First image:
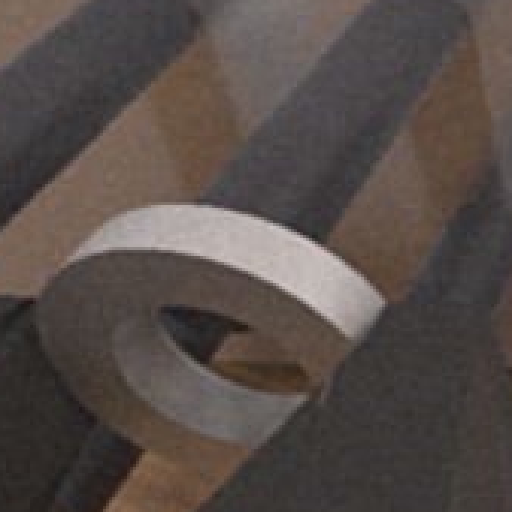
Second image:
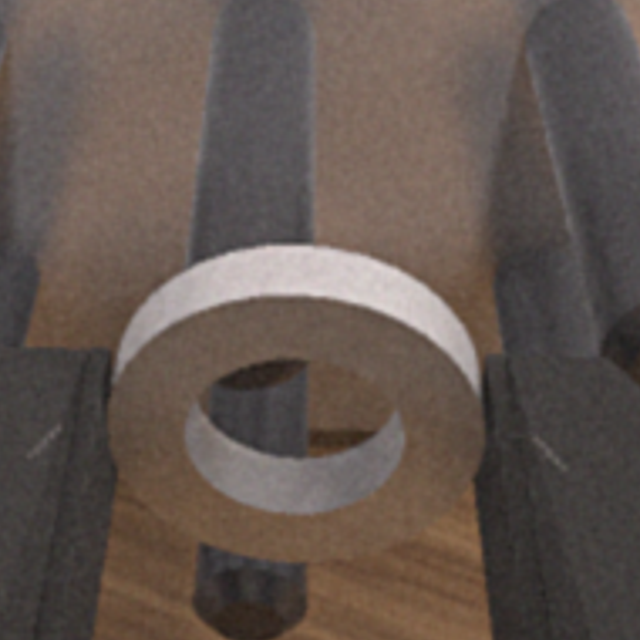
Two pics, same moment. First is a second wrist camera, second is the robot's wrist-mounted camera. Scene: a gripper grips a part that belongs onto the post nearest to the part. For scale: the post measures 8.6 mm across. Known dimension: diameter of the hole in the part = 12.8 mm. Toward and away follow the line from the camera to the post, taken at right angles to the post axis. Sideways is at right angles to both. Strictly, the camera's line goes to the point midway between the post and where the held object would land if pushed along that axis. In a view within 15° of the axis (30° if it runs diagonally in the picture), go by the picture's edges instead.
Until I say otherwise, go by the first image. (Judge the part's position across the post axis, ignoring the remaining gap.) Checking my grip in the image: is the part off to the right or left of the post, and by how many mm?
Right, 3.6 mm
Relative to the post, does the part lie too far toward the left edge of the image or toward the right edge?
It lies too far toward the right edge.
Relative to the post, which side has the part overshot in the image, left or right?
Right
